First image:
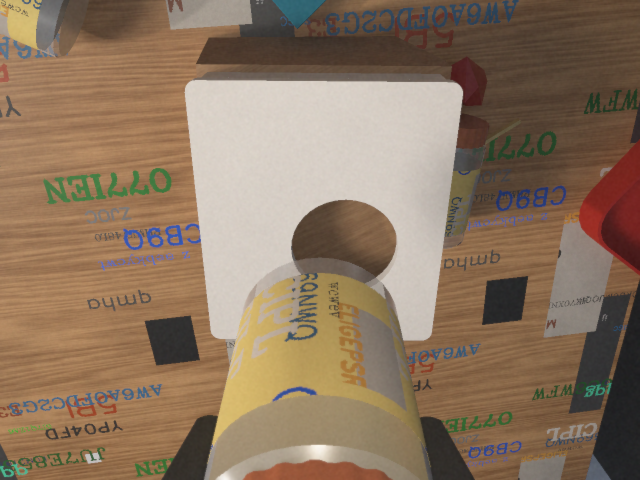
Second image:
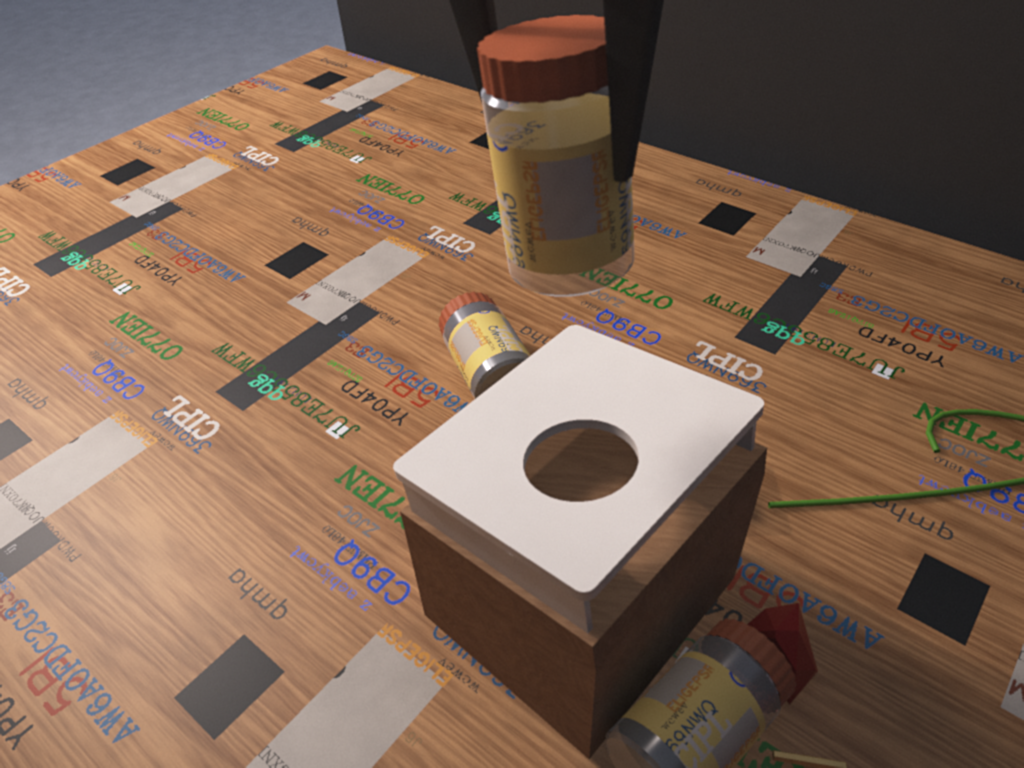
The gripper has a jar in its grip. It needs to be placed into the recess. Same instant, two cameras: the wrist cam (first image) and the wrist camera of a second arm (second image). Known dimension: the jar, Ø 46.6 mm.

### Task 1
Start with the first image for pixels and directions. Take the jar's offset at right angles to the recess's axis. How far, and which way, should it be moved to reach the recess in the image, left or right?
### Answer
10.0 mm right
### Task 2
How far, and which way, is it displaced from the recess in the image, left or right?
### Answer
10.0 mm left
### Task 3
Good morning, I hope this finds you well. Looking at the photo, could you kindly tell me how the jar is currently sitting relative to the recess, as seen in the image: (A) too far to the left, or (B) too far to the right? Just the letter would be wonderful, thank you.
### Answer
A
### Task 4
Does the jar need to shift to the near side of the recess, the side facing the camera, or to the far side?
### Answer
far
